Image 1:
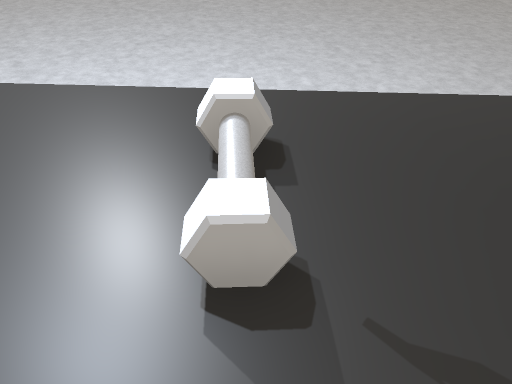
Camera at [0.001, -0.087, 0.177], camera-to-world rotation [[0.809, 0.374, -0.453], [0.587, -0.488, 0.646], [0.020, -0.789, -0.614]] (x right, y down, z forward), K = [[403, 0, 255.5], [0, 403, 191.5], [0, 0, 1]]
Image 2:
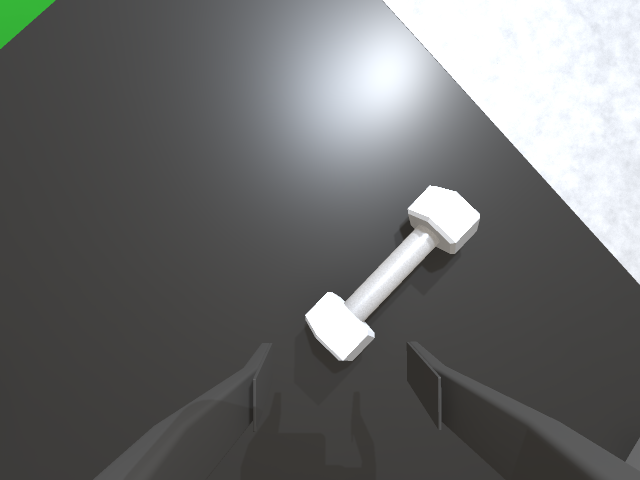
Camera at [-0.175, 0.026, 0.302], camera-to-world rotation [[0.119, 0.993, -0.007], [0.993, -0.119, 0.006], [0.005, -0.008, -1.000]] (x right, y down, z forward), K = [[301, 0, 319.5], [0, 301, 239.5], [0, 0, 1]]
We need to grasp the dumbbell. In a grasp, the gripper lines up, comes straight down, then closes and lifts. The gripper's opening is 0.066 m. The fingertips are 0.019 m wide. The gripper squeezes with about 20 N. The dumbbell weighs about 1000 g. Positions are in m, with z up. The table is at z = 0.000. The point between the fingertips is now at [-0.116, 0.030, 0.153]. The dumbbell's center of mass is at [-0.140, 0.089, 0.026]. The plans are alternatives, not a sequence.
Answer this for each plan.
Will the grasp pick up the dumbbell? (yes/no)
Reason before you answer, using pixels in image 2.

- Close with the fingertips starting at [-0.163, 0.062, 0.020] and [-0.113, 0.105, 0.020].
Open fingertips: [358, 250] and [410, 298]
Their height above the table: 0.020 m
Way in: clear.
The fingers overlap it by 0.018 m from their tips.
Width at the pads: 0.024 m
Once gripped, the pads press on it head-on.
Weight: about 1000 g
Center of mass: [391, 273], 0.005 m horizontally from the middle of where it's gripped
The pads can hold that.
Answer: yes

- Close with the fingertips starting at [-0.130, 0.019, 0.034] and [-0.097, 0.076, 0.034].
Open fingertips: [316, 293] and [385, 322]
Their height above the table: 0.034 m
Way in: clear.
The fingers overlap it by 0.018 m from their tips.
They meet a corner or a slope.
That's too steep for friction to hold.
Answer: no

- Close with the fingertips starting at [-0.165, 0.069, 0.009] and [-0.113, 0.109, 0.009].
Open fingertips: [363, 247] and [410, 296]
Their height above the table: 0.009 m
Way in: clear.
The fingers overlap it by 0.028 m from their tips.
Width at the pads: 0.024 m
Once gripped, the pads press on it head-on.
Weight: about 1000 g
Center of mass: [391, 273], 0.001 m horizontally from the middle of where it's gripped
The pads can hold that.
Answer: yes

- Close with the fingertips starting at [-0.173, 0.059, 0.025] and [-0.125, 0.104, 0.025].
Open fingertips: [354, 240] and [409, 287]
Their height above the table: 0.025 m
Way in: clear.
The fingers overlap it by 0.013 m from their tips.
Width at the pads: 0.023 m
Once gripped, the pads press on it head-on.
Weight: about 1000 g
Center of mass: [391, 273], 0.001 m horizontally from the middle of where it's gripped
The pads can hold that.
Answer: yes

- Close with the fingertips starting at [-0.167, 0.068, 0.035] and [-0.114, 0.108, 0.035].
Open fingertips: [366, 246] and [418, 299]
Their height above the table: 0.035 m
Way in: clear.
The fingers overlap it by 0.003 m from their tips.
They meet a corner or a slope.
That's too steep for friction to hold.
Answer: no

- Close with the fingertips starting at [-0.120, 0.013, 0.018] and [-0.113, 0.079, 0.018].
Open fingertips: [311, 302] and [381, 301]
Their height above the table: 0.018 m
Way in: a finger hits the dumbbell at [385, 295].
Answer: no
